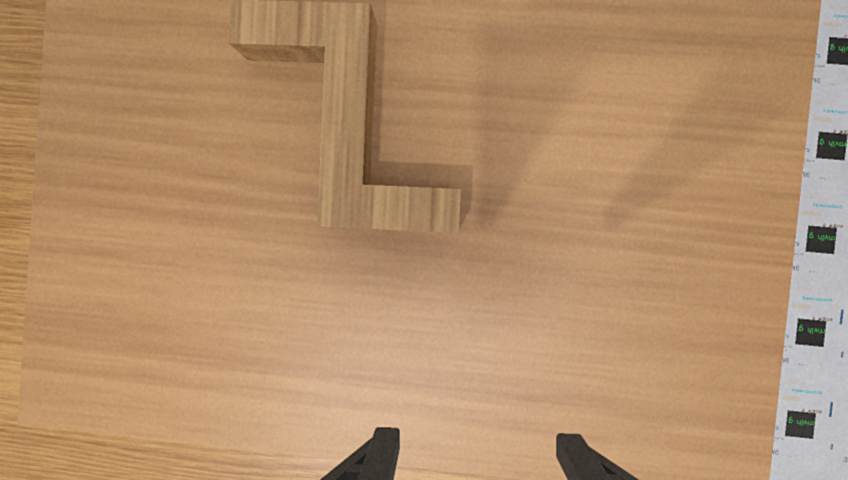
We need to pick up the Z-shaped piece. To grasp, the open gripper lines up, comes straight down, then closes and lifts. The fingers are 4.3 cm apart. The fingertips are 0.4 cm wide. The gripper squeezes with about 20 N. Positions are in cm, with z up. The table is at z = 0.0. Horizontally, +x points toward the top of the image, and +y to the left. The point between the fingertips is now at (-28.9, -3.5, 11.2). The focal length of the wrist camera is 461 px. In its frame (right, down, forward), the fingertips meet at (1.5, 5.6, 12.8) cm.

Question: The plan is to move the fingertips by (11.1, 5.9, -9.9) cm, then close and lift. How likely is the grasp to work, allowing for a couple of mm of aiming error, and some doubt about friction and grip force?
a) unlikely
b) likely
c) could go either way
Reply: b
